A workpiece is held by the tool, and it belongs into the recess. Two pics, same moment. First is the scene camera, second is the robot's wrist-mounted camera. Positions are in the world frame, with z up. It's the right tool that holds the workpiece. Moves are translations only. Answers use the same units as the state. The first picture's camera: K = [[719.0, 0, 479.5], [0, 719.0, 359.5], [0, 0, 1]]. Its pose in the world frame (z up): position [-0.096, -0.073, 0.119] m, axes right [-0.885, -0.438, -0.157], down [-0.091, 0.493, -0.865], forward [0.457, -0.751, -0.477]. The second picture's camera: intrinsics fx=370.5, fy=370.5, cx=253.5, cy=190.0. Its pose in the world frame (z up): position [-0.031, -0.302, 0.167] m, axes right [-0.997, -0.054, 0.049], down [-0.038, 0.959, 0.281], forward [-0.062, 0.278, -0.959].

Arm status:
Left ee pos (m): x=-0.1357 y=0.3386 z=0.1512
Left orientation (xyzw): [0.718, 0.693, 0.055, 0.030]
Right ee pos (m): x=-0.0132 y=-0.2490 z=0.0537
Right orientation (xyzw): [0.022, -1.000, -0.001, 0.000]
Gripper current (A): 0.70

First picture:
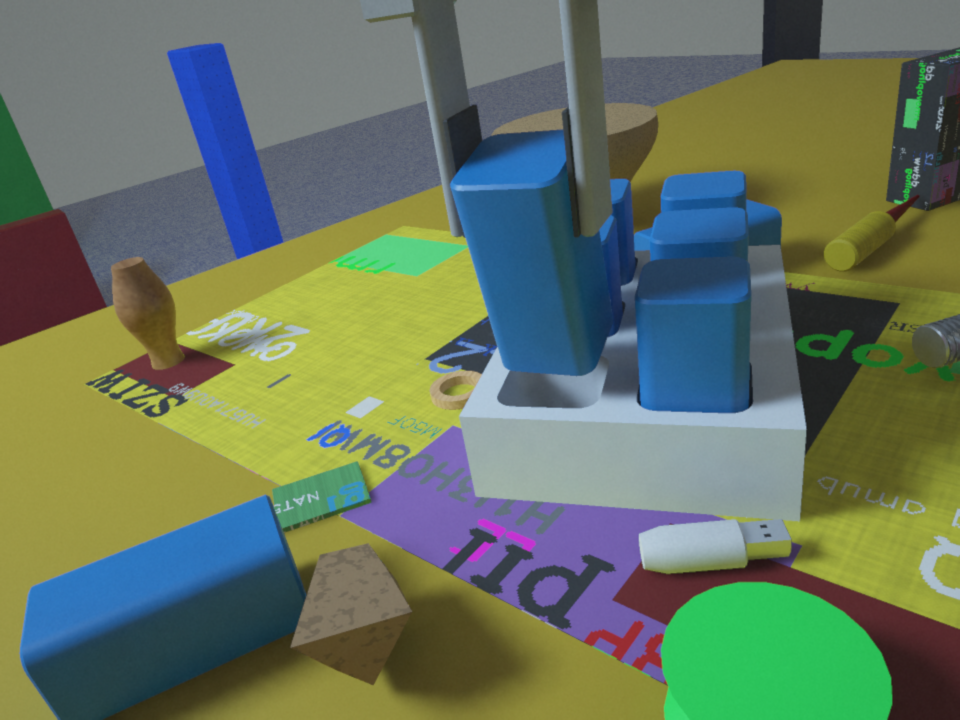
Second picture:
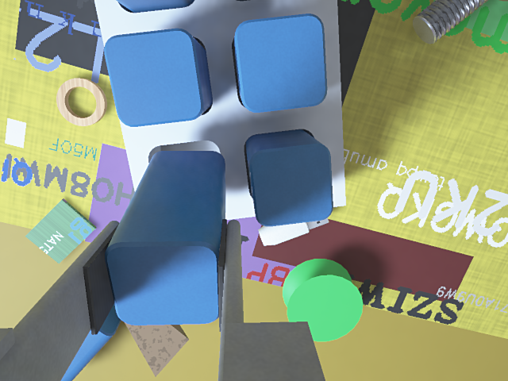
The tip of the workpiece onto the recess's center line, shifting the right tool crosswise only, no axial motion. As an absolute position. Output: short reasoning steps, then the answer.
Now at x=-0.0132 y=-0.2490 z=0.0537
Move by x=0.0026 y=0.0013 z=0.0000
x: -0.0132 + 0.0026 = -0.0106
y: -0.2490 + 0.0013 = -0.2477
z: 0.0537 + 0.0000 = 0.0537
Final answer: x=-0.0106 y=-0.2477 z=0.0537
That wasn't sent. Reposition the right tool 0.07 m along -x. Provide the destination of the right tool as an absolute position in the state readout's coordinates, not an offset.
x=-0.0832 y=-0.2490 z=0.0537
